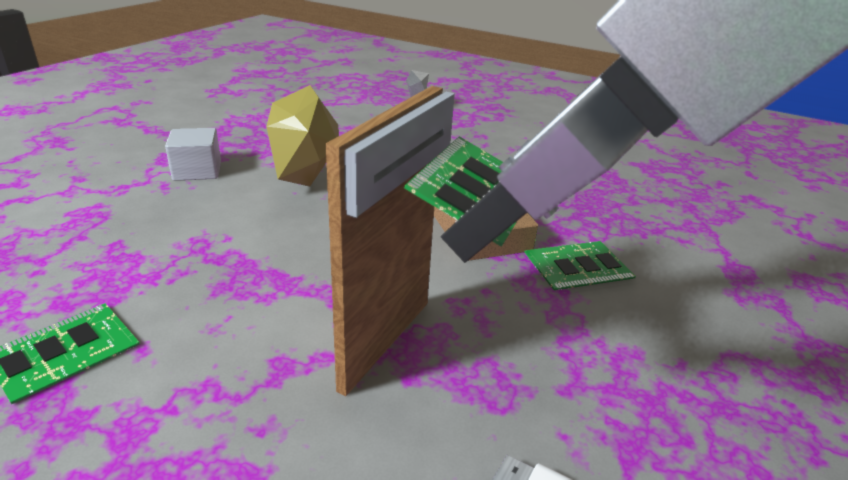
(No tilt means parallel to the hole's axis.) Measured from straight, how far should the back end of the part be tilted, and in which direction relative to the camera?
13°, toward the camera
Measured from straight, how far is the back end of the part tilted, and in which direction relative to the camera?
13°, away from the camera
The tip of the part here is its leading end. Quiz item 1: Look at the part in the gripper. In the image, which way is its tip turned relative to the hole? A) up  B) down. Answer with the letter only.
A
